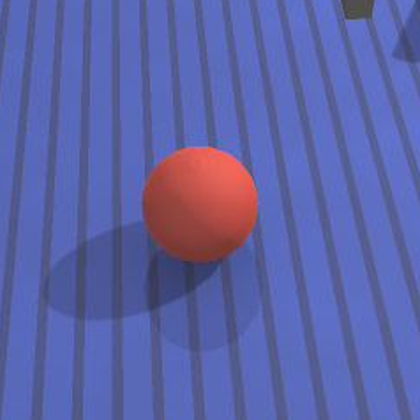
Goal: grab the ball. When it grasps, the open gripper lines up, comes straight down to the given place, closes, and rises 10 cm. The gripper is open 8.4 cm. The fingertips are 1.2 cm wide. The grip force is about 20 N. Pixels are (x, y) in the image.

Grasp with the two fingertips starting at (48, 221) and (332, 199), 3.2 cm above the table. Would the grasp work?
No.
